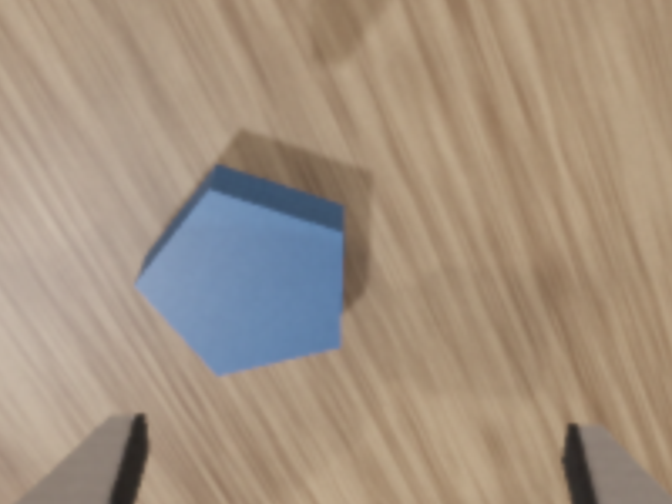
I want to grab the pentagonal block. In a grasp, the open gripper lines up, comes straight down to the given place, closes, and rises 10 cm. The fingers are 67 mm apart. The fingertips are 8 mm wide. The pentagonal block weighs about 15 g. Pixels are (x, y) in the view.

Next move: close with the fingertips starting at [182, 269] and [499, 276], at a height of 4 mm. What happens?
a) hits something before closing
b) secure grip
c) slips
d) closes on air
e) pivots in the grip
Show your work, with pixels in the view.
Way in: a finger hits the pentagonal block at [176, 303].
Answer: a
